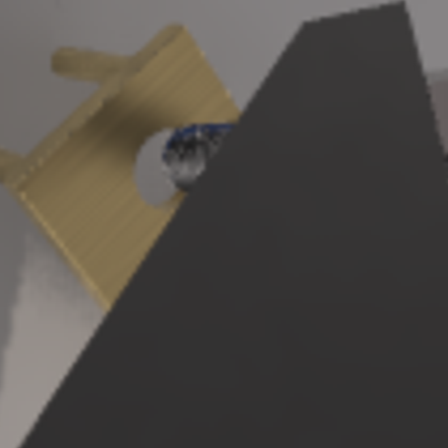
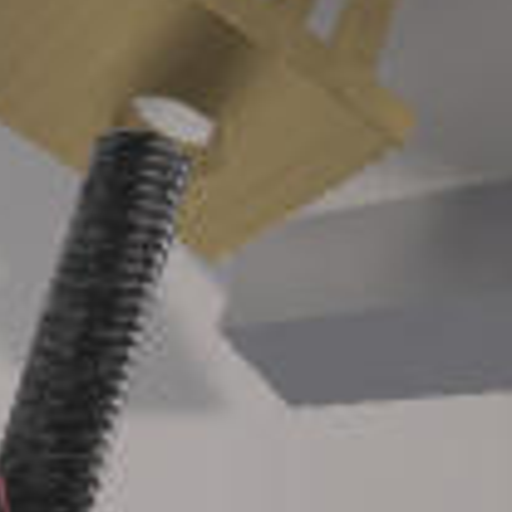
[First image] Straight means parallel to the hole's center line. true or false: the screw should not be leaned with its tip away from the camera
true
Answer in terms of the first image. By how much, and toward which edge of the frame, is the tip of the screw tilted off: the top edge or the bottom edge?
6° toward the bottom edge
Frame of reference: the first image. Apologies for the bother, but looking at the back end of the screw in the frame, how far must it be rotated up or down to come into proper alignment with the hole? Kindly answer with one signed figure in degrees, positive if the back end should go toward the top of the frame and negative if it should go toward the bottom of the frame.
-6°
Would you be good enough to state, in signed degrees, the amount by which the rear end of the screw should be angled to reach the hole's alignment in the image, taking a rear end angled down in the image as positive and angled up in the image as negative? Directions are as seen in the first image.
+6°
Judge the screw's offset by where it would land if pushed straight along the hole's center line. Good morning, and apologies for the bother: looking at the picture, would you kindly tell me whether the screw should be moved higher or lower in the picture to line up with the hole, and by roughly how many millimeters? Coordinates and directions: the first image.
Lower, by 2.3 mm
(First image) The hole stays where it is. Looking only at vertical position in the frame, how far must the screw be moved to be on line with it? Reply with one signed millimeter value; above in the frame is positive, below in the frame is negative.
-2.3 mm
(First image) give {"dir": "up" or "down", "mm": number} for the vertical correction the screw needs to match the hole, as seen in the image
{"dir": "down", "mm": 2.3}
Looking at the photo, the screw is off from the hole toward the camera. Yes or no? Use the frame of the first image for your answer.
No
